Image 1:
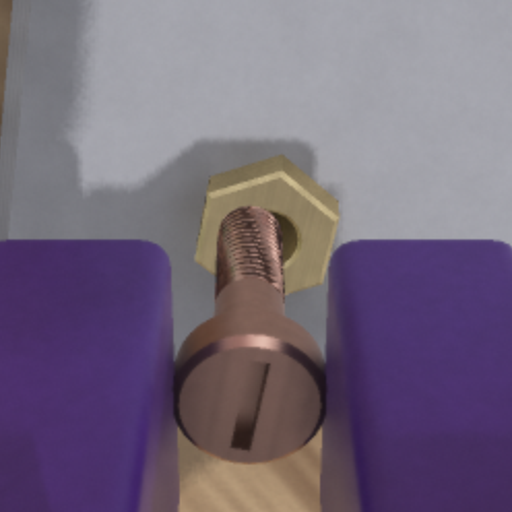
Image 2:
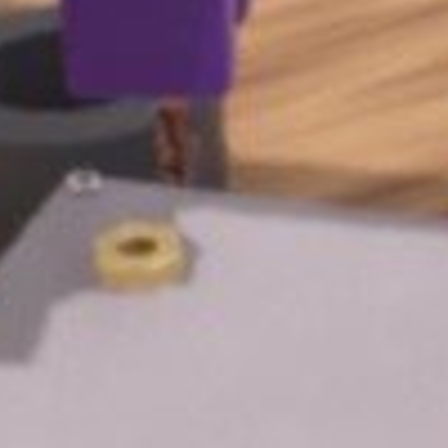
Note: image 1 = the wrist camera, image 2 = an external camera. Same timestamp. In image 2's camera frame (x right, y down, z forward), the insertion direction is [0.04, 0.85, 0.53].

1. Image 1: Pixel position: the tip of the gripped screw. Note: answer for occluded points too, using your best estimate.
(249, 233)

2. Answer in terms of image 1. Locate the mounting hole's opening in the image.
(266, 241)

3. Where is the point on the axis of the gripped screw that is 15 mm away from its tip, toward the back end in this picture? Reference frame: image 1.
(249, 335)

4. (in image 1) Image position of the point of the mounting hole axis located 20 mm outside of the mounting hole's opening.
(261, 366)

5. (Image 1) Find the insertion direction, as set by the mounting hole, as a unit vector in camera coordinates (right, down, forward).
[0.03, -0.51, 0.86]

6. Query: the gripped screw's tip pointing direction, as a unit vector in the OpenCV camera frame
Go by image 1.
[0.00, -0.51, 0.86]

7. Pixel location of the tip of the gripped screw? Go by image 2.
(178, 173)

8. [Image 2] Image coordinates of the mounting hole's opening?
(137, 244)

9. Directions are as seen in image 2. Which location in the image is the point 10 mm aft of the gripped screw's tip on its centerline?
(173, 109)

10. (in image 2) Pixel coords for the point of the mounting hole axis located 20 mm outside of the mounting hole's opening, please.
(127, 116)

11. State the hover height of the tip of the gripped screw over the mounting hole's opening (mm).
10.8

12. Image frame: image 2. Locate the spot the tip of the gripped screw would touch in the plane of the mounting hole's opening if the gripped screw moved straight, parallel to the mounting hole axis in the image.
(182, 241)

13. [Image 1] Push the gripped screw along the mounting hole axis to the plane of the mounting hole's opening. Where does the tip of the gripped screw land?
(253, 176)

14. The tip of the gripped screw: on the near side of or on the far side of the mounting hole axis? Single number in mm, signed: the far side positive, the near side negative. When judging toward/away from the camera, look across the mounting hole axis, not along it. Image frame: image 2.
0.0

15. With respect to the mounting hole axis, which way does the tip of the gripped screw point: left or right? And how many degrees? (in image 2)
0 degrees

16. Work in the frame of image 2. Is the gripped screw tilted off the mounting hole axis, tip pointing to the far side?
Yes

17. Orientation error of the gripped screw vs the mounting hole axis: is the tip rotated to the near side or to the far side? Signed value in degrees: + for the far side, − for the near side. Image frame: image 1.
0
